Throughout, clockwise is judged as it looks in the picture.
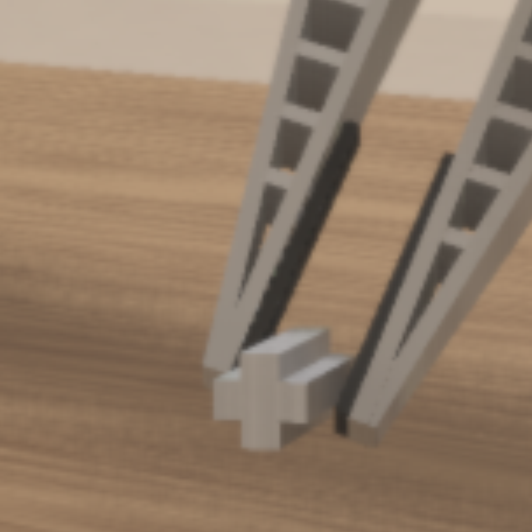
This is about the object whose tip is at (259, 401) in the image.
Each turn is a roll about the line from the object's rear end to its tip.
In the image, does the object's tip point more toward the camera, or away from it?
toward
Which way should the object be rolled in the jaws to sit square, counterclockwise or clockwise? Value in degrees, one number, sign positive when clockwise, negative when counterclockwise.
17
